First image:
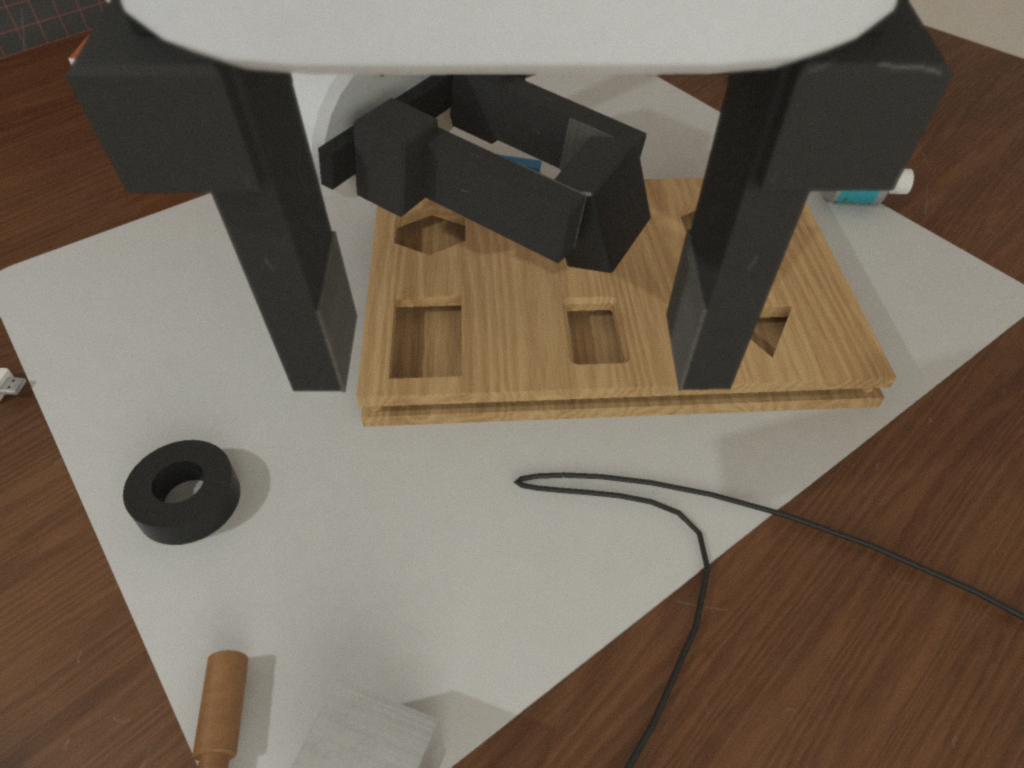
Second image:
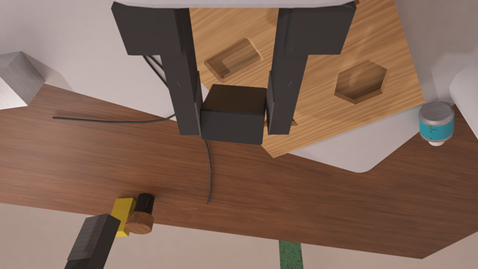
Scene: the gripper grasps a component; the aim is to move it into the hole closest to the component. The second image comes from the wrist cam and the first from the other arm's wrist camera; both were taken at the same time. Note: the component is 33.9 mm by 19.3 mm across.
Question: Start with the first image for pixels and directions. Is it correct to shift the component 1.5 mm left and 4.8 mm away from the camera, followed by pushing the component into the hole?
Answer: No. That move goes the wrong way. Tilt the component's tail end 16.7 degrees right, pivoting on its leading end. Twist it 34.6 degrees counterclockwise, as seen from its tail end. Move the component 1.5 mm left and 4.8 mm towards the camera. Then guide it straight in.
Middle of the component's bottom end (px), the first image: (609, 242)
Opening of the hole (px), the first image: (594, 329)
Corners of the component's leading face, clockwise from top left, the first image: (608, 214), (649, 219), (611, 273), (569, 266)
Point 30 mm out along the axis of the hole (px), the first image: (601, 273)
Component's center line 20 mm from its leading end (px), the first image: (599, 197)
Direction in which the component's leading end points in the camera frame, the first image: [0.27, 0.67, 0.69]
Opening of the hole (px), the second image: (233, 61)
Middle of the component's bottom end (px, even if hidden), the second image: (239, 99)
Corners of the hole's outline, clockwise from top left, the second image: (205, 62), (246, 38), (261, 60), (222, 81)
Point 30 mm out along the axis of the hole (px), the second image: (231, 88)
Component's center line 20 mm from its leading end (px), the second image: (234, 115)
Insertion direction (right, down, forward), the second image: [0.03, -0.74, 0.67]
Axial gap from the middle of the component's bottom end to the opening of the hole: 41.1 mm
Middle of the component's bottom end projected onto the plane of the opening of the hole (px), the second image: (240, 60)
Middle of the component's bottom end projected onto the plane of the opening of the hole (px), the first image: (599, 321)
